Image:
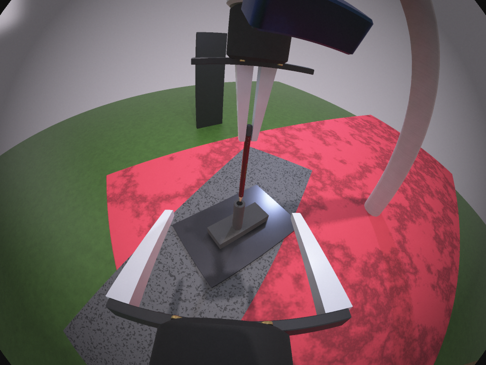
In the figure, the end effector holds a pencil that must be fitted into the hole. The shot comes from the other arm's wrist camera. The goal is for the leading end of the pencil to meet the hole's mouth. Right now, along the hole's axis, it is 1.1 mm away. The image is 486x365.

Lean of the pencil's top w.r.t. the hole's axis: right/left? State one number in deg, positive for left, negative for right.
0

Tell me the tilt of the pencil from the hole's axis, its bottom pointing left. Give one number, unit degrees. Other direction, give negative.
0

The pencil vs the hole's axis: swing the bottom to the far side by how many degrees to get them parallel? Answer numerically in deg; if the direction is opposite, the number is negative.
0
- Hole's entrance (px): [239, 203]
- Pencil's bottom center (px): [240, 202]
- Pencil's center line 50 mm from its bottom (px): [243, 177]
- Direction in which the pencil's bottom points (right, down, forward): [-0.09, 0.74, 0.67]
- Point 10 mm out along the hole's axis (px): [240, 198]
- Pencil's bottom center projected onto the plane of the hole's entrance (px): [240, 203]
